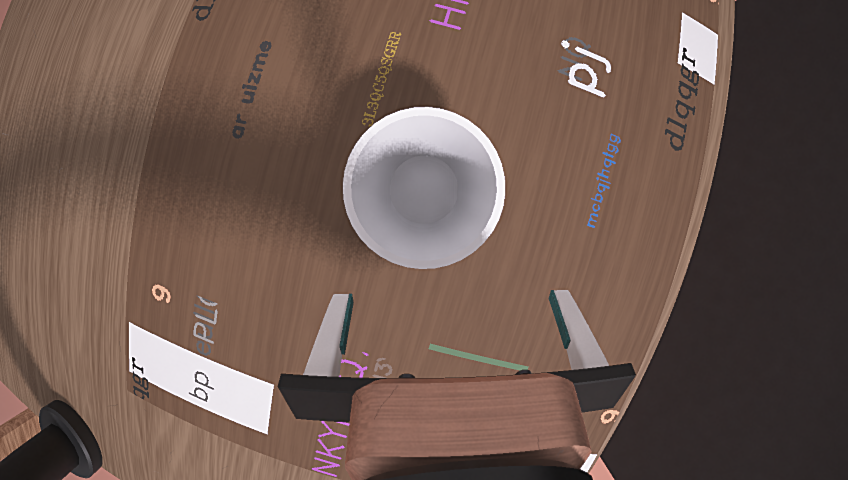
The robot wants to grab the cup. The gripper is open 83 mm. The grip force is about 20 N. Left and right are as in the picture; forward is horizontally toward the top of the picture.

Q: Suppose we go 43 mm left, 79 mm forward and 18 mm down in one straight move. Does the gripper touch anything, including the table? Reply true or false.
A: true
